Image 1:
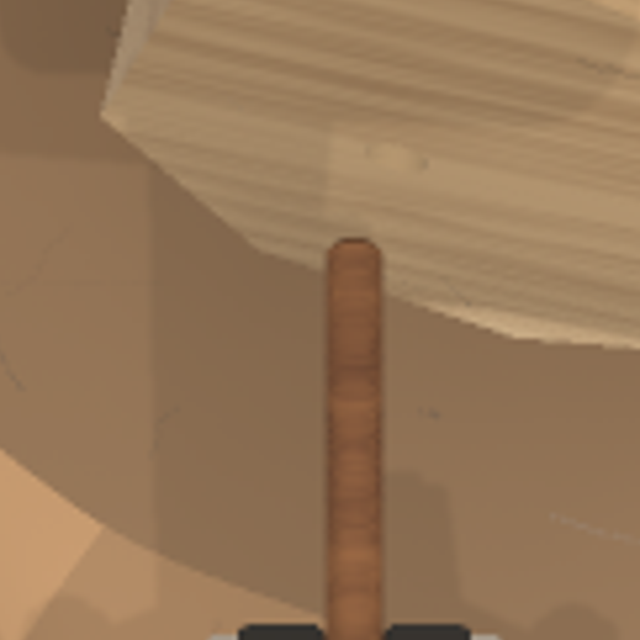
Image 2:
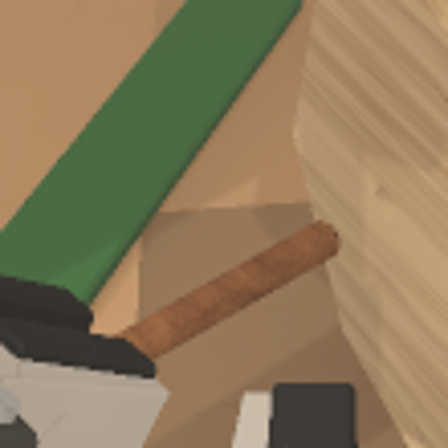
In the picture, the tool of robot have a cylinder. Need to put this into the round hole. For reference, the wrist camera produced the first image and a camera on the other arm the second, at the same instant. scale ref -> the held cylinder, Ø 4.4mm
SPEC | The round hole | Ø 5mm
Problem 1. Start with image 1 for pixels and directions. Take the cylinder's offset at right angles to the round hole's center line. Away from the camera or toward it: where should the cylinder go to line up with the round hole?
Toward it
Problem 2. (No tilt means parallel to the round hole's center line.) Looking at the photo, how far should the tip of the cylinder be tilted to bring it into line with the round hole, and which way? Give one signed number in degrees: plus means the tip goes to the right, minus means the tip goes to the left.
13.0°
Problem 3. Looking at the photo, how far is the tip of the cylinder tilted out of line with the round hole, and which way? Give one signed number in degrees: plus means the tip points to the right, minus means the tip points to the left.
-13.0°
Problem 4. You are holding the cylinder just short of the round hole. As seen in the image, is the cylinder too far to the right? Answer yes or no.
No
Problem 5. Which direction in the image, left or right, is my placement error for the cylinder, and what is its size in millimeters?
Left, 1.5 mm
